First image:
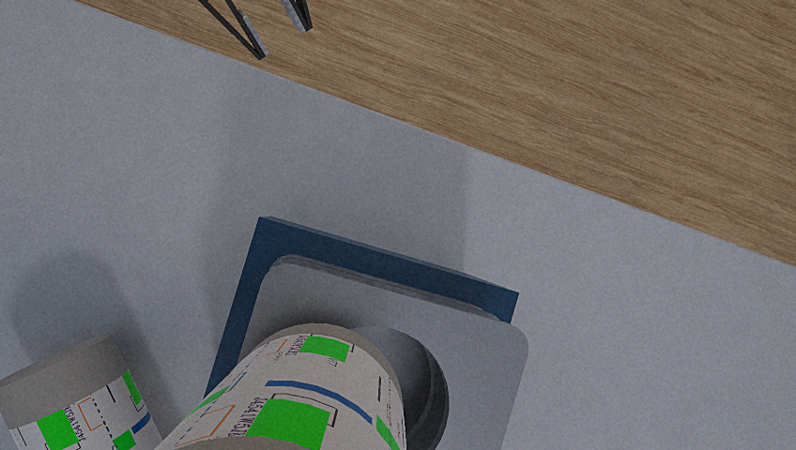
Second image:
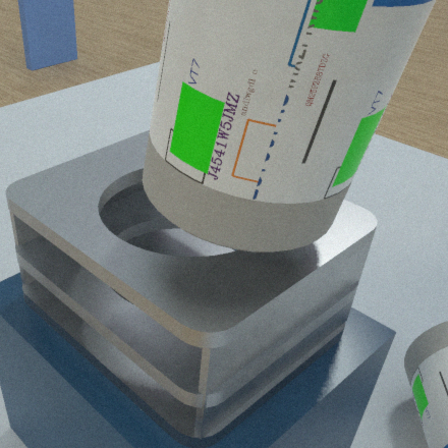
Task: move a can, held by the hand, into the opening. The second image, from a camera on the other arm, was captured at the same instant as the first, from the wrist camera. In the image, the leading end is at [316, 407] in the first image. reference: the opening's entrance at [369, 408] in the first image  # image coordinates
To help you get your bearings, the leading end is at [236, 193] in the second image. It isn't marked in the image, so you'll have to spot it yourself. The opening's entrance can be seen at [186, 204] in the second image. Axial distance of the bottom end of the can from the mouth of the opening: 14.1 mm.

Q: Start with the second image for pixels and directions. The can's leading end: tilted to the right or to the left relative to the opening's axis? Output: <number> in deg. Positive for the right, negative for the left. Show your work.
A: Leading end at [236, 193]
50 mm back along its center line: [280, 44]
If it were straight, that would be at [255, 38]
The difference has a component of 25.6 px to the right
At about 3.65 px/mm, that's 25.6 / 3.65 = 7.0 mm
Its rear end leans asin(7.0 / 50) = 8° that way, so its leading end points to the left
Answer: -8

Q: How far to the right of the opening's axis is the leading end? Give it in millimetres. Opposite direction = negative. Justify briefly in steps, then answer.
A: Leading end at [236, 193], opening at [186, 204]
Gap along the axis ≈ 14.1 mm
Pushed straight in, it lands at [232, 228]
Its miss has a component of 47.6 px to the right
Scale that way ≈ 2.75 px/mm
Offset = 47.6 / 2.75 = 17.3 mm
Answer: 17.3

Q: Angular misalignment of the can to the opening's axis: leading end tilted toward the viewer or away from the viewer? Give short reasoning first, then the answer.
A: If it were straight, the can would be seen about 60° from end-on
It's seen about 58° from end-on
Its rear end leans 60 - 58 = 2° toward the viewer, so its leading end points away from the viewer
Answer: Away

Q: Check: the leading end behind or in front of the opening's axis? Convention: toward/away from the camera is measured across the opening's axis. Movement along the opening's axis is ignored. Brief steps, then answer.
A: The second image: leading end at [236, 193], opening at [186, 204]
The first image: leading end at [316, 407], opening at [369, 408]
Let g be the gap along the axis, d the offset away from the second image's camera, and s the offset to the right in the second image
s ≈ 17.3 mm
In the second image it looks 4.2 mm out along the axis: 0.86 g + 0.51 d - 0.02 s = 4.2
In the first image it looks -6.9 mm out along the axis: 0.36 g + 0.93 d + 0.09 s = -6.9
Solving: g = 13.9 mm, d = -14.5 mm
Answer: In front

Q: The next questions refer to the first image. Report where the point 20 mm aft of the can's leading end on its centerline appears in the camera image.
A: [308, 428]

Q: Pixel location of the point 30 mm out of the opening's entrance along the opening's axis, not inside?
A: [379, 437]

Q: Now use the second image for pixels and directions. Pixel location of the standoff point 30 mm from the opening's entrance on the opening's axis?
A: [190, 129]

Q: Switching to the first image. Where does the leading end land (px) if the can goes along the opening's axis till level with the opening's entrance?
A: [316, 395]

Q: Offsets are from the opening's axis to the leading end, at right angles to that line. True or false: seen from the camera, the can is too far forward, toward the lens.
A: True

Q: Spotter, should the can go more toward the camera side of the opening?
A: No
